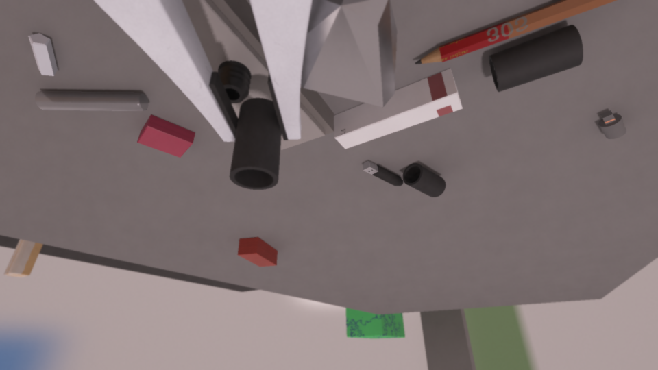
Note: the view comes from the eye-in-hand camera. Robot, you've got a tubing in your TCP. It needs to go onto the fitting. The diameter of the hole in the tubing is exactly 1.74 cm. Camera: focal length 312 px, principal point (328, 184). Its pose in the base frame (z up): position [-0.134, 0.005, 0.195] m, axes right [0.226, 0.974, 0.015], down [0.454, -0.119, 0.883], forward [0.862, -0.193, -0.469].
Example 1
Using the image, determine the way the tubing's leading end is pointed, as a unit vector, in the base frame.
[0.00, 0.00, -1.00]

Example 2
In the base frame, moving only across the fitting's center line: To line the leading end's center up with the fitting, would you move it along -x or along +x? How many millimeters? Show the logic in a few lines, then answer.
Move right ≈ -16.0 mm, along [0.52, 0.85, 0.00]
Move to the far side ≈ -0.8 mm, along [0.85, -0.52, 0.00]
x: -16.0 × 0.52 + -0.8 × 0.85 = -9.0 mm
Answer: 9.0 mm -x

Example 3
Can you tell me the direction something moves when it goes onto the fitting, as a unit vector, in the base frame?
[0.00, 0.00, -1.00]

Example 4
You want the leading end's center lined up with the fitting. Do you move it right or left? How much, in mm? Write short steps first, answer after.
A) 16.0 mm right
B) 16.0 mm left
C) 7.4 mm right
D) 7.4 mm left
Leading end at (261, 112), fitting at (231, 94)
Gap along the axis ≈ 6.9 mm
Pushed straight on, it lands at (262, 102)
Its miss has a component of 32.4 px right
Scale that way ≈ 2.03 px/mm
Offset = 32.4 / 2.03 = 16.0 mm
Answer: B

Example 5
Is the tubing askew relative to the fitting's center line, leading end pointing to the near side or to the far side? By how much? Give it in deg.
0°

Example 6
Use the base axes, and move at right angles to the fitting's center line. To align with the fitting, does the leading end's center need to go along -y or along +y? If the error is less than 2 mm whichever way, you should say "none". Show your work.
Move right ≈ -16.0 mm, along [0.52, 0.85, 0.00]
Move to the far side ≈ -0.8 mm, along [0.85, -0.52, 0.00]
y: -16.0 × 0.85 + -0.8 × -0.52 = -13.2 mm
Answer: -y

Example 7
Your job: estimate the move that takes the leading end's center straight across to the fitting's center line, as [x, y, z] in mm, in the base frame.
[-9.0, -13.2, 0.0]
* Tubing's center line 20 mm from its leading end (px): (258, 144)
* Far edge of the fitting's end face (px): (230, 103)
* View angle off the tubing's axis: 50°
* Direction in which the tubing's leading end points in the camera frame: [-0.01, -0.88, 0.47]
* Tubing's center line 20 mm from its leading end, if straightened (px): (258, 144)
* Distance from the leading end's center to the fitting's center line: 16.0 mm
